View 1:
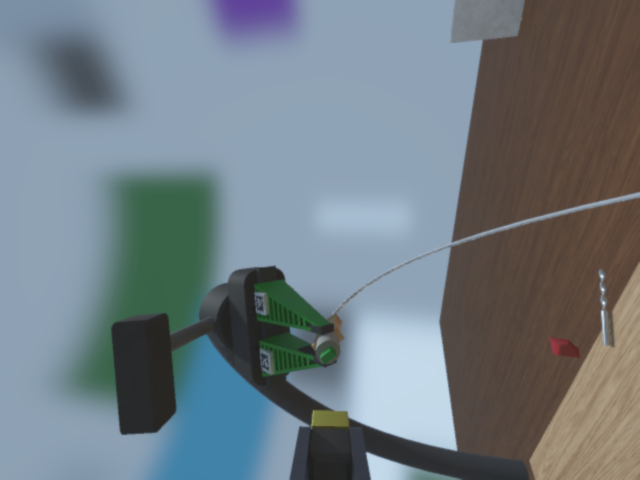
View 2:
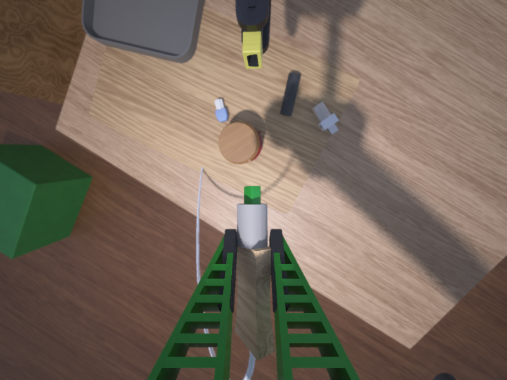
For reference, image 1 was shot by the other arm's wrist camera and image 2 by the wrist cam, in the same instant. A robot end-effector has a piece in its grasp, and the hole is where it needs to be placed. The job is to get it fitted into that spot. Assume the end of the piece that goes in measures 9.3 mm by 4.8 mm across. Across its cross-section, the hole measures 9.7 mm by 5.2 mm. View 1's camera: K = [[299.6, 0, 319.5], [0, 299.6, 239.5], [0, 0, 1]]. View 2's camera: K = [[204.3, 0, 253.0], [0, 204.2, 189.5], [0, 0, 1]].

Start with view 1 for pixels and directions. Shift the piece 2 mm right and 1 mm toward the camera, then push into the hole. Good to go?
Not yet. Swing the piece's back end 2° toward the camera, pivoting on its tip. Twist it 37° counterclockwise, as seen from its back end. Then make that move, and push it straight in.
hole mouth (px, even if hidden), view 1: [330, 421]
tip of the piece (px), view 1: [327, 357]
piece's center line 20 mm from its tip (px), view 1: [328, 346]
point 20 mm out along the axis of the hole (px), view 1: [330, 393]
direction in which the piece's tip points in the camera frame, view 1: [-0.03, -0.02, -1.00]
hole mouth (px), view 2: [252, 60]
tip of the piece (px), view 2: [251, 186]
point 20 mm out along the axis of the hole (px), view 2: [251, 100]
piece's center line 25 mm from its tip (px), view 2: [252, 238]
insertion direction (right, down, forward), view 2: [0.02, -1.00, 0.02]
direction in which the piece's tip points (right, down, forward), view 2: [-0.01, -1.00, 0.03]
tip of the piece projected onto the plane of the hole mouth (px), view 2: [254, 58]
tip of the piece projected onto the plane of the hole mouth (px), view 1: [326, 424]

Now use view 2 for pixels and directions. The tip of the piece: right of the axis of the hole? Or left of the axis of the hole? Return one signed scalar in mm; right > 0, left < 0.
+1

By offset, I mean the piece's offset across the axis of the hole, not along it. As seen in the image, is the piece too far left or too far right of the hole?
Too far right

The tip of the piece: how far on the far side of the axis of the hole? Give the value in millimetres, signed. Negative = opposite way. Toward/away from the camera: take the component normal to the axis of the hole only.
-2

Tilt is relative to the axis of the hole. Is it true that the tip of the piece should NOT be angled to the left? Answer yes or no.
yes

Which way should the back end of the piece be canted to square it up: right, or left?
It should be canted left.
